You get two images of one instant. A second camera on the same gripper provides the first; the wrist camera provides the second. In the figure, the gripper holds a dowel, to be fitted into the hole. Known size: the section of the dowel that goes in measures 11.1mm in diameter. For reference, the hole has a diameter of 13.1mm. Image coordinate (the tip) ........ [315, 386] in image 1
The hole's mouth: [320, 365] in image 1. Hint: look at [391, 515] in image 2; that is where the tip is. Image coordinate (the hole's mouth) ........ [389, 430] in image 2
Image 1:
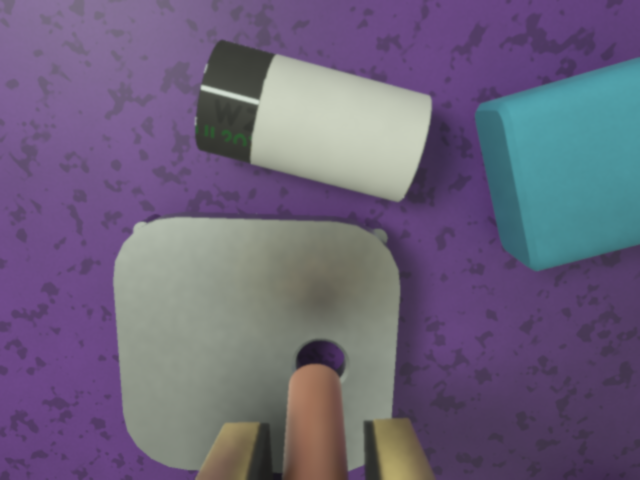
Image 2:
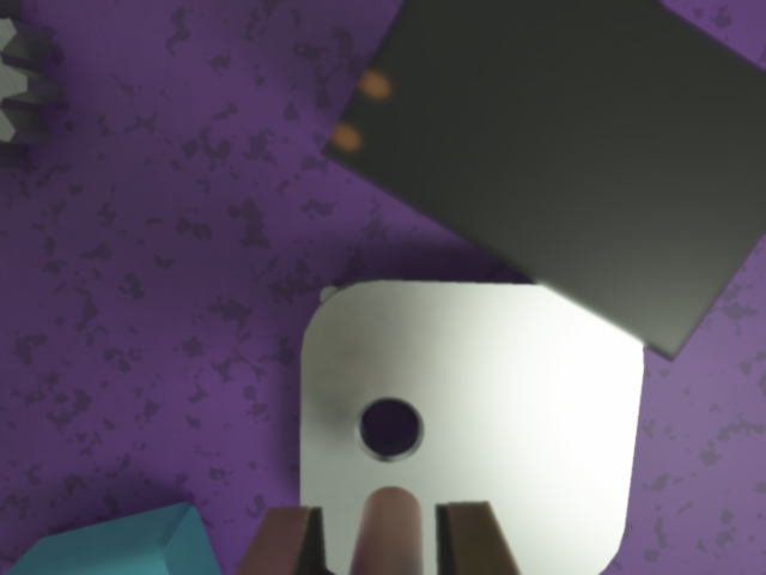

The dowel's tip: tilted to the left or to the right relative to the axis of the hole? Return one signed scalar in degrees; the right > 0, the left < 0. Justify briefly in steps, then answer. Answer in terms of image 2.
Tip at [391, 515]
10 mm back along its center line: [389, 541]
If it were straight, that would be at [390, 548]
The difference has a component of 1.6 px to the left
At about 6.04 px/mm, that's 1.6 / 6.04 = 0.3 mm
Its tail end leans asin(0.3 / 10) = 2° that way, so its tip points to the right
So: 2
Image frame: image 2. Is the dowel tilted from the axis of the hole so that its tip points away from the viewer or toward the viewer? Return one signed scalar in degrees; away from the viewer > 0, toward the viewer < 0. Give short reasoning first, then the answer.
If it were straight, the dowel would be seen about 31° from end-on
It's seen about 23° from end-on
Its tail end leans 31 - 23 = 8° toward the viewer, so its tip points away from the viewer
So: 8
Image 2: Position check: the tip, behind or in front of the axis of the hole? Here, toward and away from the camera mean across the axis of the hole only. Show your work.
Image 2: tip at [391, 515], hole at [389, 430]
Image 1: tip at [315, 386], hole at [320, 365]
Let g be the gap along the axis, d the offset away from image 2's camera, and s the offset to the right in image 2
s ≈ 1.2 mm
In image 2 it looks 15.2 mm out along the axis: 0.4 g + 0.92 d - 0.01 s = 15.2
In image 1 it looks 4.4 mm out along the axis: 0.45 g - 0.89 d - 0.01 s = 4.4
Solving: g = 22.9 mm, d = 6.6 mm
So: Behind
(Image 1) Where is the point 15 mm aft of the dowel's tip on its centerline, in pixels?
[315, 435]
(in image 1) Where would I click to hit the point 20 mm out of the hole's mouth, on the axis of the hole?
[319, 407]
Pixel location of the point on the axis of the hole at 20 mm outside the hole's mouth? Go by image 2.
[387, 474]
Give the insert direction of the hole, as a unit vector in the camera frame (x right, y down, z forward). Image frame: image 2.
[0.03, -0.20, 0.98]
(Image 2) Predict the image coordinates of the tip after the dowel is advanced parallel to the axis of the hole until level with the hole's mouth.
[393, 459]
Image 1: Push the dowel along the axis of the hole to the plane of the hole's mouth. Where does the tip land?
[316, 341]
